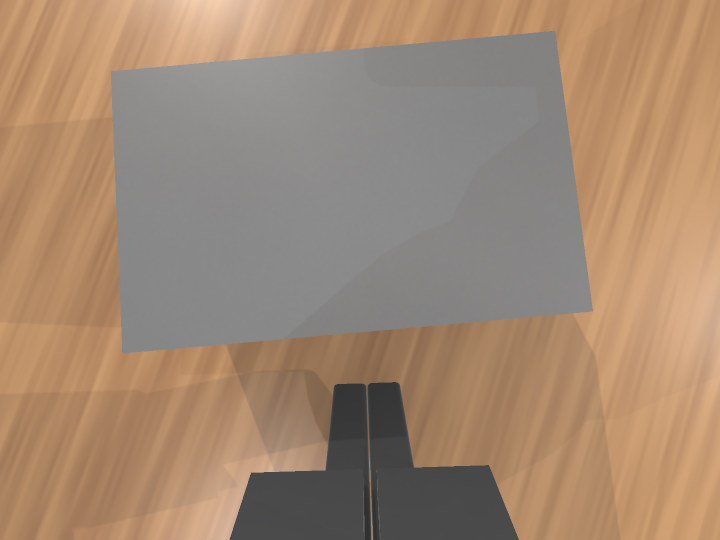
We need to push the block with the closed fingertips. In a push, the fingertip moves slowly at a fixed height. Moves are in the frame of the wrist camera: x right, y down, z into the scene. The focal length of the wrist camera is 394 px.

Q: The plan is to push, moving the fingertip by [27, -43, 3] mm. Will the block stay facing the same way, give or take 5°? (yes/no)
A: no
